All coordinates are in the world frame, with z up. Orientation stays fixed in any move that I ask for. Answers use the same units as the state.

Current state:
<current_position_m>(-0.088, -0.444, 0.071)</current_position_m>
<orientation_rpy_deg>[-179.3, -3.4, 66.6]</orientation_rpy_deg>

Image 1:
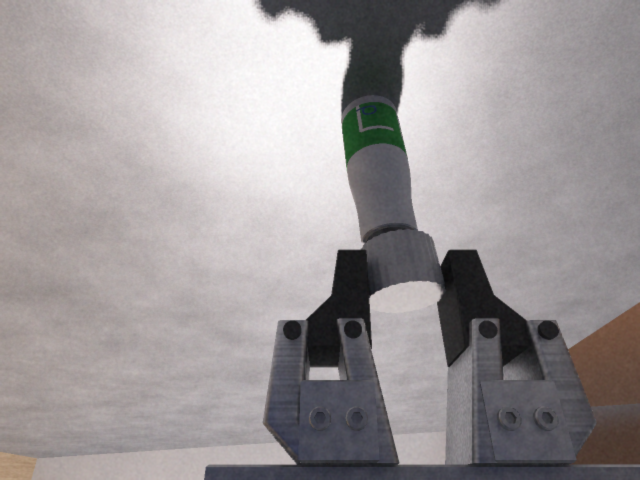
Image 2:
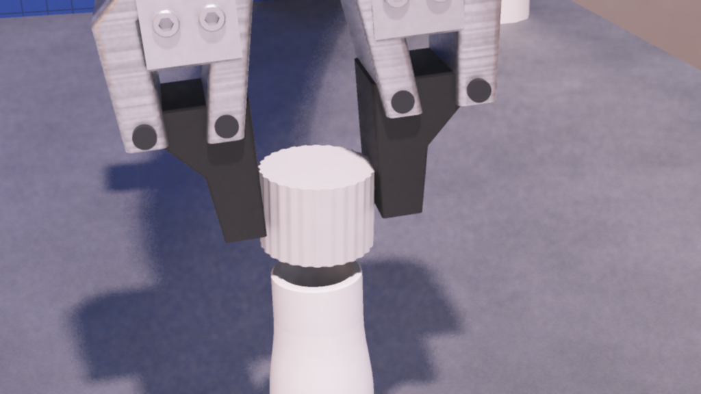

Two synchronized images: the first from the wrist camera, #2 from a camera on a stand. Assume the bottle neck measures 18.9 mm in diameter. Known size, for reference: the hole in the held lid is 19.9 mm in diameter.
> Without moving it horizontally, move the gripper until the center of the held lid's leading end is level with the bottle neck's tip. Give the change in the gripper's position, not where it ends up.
(0.000, 0.000, -0.005)
